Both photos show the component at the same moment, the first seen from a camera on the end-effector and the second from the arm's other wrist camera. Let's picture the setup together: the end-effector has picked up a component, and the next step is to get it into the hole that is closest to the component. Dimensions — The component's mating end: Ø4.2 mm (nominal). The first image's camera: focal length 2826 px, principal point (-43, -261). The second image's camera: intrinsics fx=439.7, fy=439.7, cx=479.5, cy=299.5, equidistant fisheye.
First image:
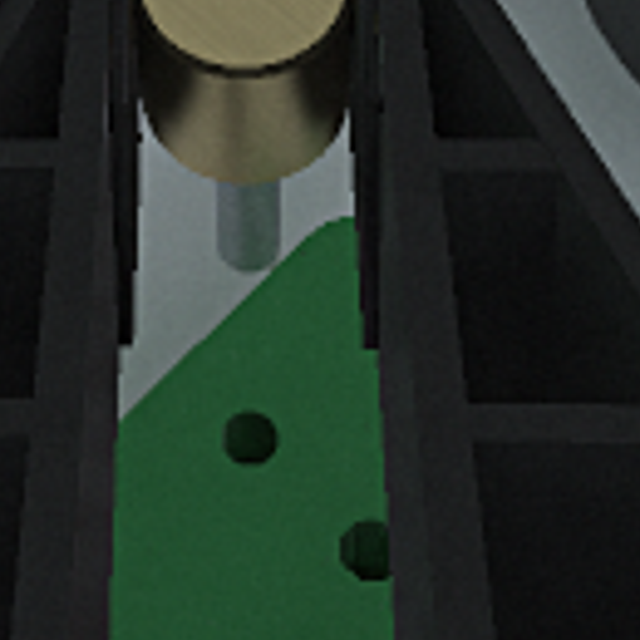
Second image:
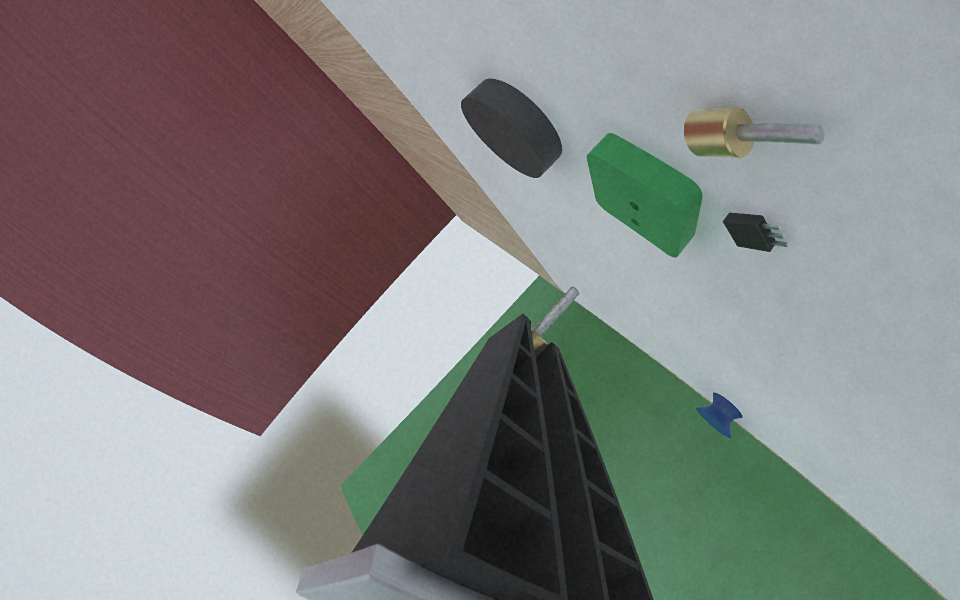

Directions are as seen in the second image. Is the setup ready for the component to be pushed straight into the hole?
Yes. It's lined up and straight, so slide it straight in.
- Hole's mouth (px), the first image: (249, 438)
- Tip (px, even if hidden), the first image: (248, 247)
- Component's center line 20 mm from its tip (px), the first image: (245, 113)
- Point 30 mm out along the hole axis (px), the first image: (248, 286)
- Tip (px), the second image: (576, 289)
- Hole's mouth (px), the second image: (635, 222)
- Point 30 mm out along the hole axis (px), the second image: (587, 276)
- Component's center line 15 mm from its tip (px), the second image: (550, 318)
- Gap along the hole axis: 37 mm
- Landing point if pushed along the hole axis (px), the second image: (635, 222)
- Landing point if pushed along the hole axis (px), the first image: (250, 439)
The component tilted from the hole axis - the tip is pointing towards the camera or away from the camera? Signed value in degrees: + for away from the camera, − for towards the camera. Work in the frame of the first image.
0
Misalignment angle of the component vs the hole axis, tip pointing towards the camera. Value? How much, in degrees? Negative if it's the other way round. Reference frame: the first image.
0
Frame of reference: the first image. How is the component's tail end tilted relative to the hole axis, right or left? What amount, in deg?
0 degrees
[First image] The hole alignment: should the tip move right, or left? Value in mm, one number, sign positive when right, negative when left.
0
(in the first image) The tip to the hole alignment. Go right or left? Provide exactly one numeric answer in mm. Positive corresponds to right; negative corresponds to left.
0
